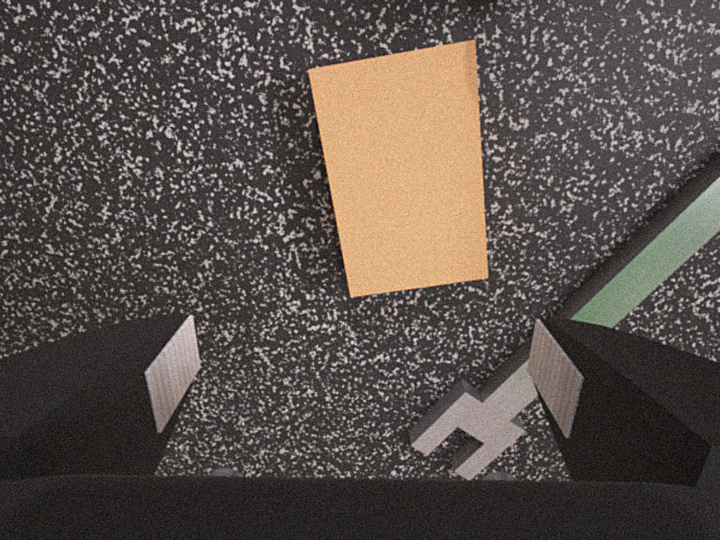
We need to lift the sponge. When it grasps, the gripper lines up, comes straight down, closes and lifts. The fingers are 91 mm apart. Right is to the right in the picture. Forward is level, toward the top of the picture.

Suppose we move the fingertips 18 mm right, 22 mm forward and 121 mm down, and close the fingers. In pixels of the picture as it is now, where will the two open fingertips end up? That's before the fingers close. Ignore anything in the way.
(310, 178) and (489, 180)

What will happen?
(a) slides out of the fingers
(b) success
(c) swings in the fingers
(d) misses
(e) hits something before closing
b

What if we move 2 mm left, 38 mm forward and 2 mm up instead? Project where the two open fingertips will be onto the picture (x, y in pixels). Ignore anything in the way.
(164, 204) and (551, 208)

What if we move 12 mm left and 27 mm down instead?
(190, 297) and (465, 300)
